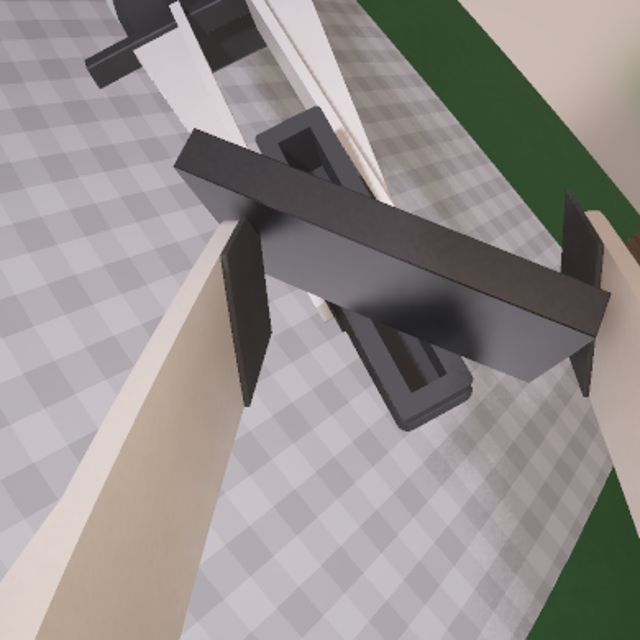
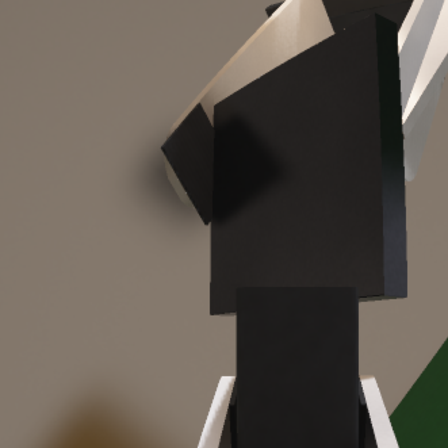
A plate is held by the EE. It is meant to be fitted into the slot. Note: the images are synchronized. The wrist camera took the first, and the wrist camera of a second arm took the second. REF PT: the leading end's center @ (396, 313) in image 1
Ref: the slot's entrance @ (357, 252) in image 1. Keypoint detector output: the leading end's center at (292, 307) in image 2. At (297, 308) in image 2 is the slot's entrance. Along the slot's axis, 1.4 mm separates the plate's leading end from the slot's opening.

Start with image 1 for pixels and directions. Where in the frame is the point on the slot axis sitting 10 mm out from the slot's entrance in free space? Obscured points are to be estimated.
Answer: (352, 237)
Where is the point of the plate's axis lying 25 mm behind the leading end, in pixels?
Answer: (391, 282)
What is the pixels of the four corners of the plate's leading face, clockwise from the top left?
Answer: (270, 244), (540, 354), (529, 383), (257, 270)
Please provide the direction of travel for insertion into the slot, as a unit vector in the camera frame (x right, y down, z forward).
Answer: [-0.01, 0.30, 0.95]
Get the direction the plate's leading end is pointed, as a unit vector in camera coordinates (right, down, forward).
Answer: [-0.01, 0.30, 0.95]
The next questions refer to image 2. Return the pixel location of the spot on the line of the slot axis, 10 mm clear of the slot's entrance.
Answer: (297, 252)
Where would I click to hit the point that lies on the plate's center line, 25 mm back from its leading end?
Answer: (292, 187)
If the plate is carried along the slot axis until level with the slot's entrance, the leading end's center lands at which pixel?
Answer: (292, 314)
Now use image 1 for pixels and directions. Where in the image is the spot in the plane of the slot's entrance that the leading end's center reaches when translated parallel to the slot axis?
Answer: (396, 314)
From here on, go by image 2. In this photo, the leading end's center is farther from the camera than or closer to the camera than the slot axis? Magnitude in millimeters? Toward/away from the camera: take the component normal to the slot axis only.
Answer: 14.3 mm farther
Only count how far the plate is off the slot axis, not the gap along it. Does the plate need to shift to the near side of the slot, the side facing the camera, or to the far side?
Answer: near
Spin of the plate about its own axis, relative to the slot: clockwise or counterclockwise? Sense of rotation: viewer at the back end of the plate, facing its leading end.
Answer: Counterclockwise
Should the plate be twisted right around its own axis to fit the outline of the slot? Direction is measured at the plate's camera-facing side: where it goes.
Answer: No
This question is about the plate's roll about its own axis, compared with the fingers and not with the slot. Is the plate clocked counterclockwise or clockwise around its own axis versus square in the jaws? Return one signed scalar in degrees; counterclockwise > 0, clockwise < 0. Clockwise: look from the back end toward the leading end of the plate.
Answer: -24
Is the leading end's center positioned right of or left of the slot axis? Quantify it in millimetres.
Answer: 0.8 mm left
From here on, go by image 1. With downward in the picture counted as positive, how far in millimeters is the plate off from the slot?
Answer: +12.0 mm
